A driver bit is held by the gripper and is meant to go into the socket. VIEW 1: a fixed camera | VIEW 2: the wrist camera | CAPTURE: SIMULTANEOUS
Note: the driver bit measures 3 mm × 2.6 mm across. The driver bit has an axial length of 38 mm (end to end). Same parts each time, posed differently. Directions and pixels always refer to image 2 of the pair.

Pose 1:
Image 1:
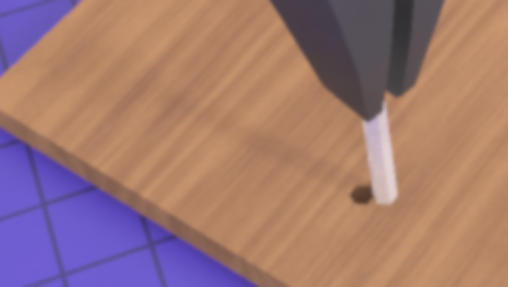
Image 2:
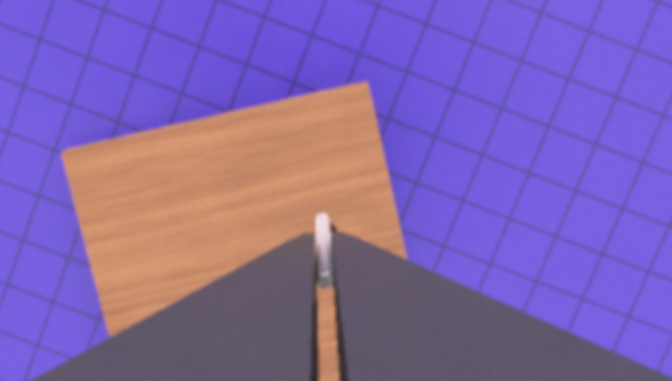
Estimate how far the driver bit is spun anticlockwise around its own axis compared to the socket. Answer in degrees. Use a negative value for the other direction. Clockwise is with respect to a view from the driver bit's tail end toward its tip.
-2

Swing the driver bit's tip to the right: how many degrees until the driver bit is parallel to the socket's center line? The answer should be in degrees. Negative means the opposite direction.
0

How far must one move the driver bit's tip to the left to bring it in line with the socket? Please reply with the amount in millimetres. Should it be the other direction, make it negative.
-1.4

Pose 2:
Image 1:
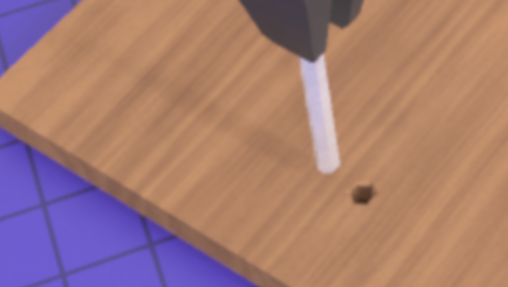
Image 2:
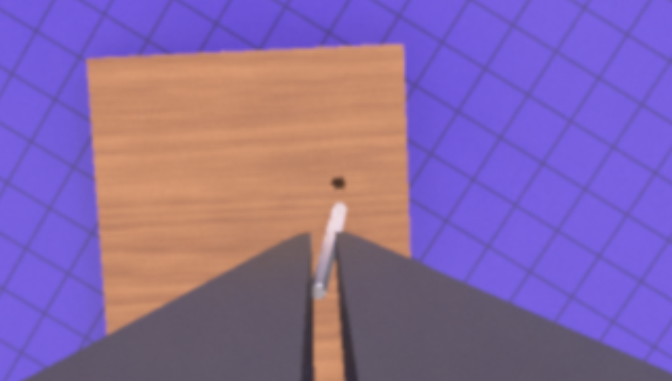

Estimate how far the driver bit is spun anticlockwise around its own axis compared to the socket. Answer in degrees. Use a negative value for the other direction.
0

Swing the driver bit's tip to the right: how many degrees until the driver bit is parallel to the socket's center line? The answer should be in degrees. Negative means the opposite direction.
-8

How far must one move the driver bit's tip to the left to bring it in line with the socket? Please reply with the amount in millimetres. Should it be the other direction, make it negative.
0.4
